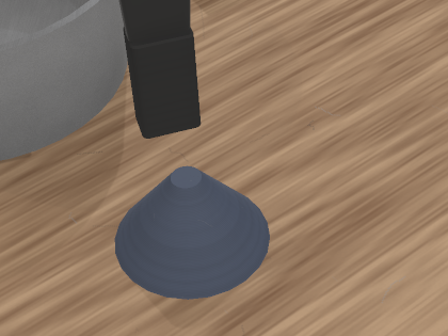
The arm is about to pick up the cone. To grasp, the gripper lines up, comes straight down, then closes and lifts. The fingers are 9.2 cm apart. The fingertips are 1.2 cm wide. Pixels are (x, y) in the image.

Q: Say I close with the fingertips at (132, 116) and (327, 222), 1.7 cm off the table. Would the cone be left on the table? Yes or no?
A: Yes
